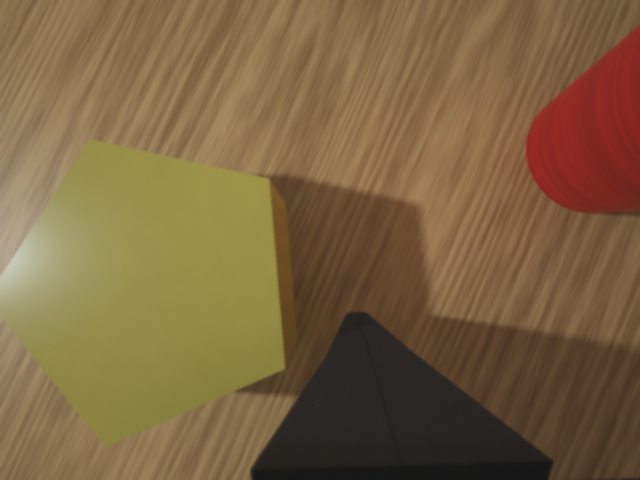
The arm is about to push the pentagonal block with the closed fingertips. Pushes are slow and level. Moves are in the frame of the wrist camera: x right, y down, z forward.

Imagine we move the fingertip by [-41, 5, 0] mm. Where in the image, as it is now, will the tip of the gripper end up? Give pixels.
[227, 332]

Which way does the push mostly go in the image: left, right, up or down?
left

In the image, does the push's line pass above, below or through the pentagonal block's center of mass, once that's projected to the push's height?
Below it

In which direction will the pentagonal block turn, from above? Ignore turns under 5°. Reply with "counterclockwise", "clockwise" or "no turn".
clockwise
